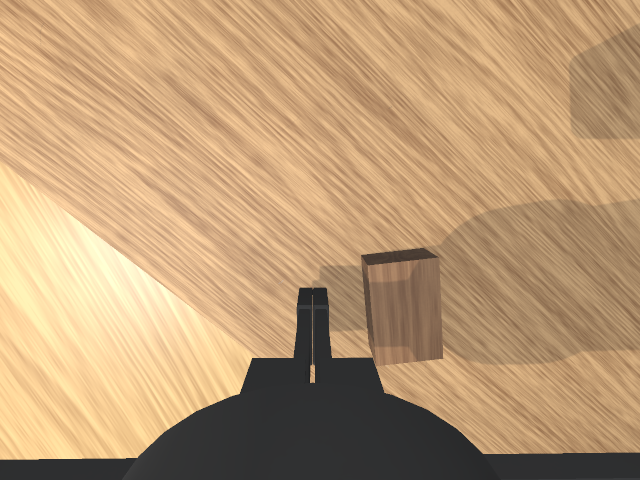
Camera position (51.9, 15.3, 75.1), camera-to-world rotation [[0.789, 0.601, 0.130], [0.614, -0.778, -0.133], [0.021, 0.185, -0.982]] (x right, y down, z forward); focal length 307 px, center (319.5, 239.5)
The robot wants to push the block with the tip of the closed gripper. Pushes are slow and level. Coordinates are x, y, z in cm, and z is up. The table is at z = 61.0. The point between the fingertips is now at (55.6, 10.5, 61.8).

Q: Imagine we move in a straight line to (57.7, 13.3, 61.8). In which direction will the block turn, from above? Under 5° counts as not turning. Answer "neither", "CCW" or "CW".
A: CW
